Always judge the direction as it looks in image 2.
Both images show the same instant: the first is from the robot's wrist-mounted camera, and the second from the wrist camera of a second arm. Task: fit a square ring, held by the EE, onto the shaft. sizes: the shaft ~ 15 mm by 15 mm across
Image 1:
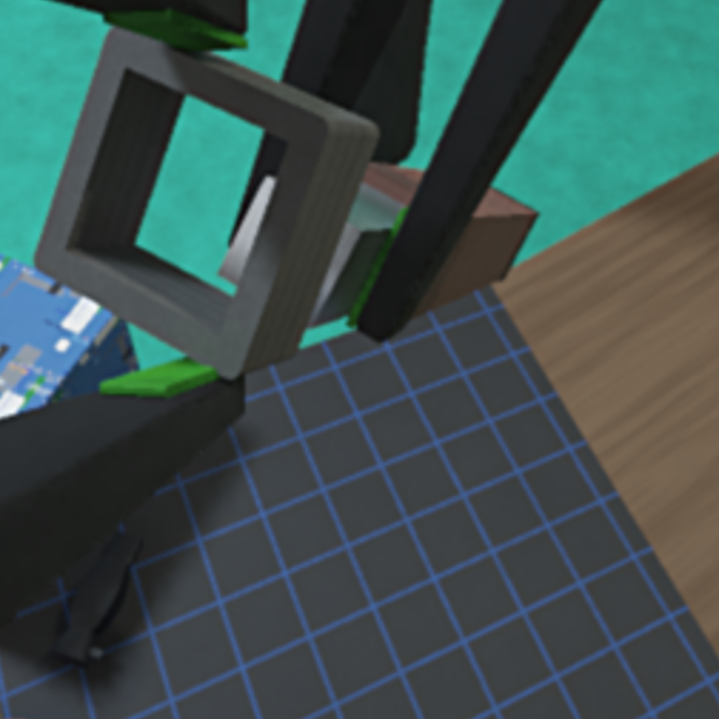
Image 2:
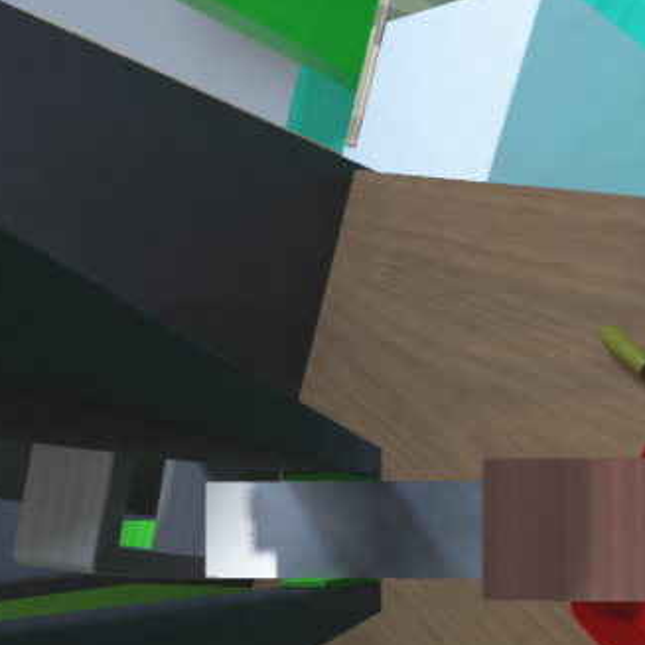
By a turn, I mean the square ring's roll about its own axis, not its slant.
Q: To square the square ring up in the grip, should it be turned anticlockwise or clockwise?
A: clockwise
